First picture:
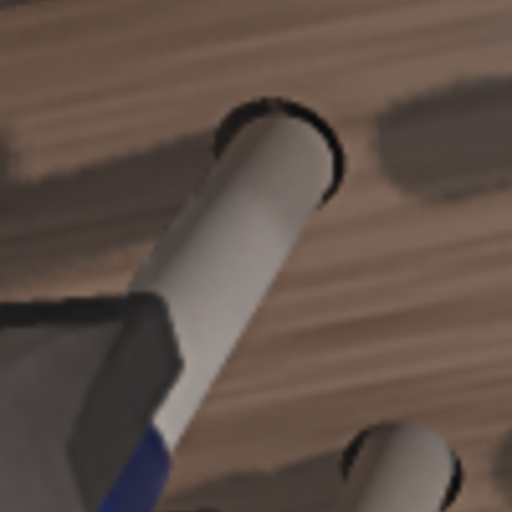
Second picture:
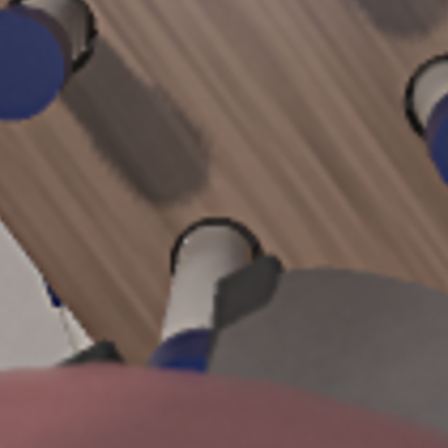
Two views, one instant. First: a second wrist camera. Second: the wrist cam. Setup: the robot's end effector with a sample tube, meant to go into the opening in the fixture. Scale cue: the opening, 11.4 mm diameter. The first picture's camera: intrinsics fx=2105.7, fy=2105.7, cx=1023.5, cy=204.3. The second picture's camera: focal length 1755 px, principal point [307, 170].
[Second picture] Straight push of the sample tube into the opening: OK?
Yes. It's lined up and straight, so slide it straight in.
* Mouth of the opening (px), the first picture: [279, 157]
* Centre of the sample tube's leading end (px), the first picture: [285, 157]
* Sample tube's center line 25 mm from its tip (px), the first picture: [196, 292]
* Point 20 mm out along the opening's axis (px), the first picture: [209, 262]
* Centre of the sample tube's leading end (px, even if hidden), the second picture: [215, 259]
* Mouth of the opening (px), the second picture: [217, 263]
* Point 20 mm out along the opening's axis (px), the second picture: [213, 307]
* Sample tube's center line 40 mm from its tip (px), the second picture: [204, 357]
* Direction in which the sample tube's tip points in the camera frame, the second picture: [-0.03, -0.19, 0.98]
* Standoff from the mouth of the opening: 0.2 mm
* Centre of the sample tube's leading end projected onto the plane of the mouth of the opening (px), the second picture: [215, 259]
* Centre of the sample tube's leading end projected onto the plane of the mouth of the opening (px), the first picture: [285, 156]
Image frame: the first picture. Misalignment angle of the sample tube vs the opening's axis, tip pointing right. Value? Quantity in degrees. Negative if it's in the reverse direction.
0
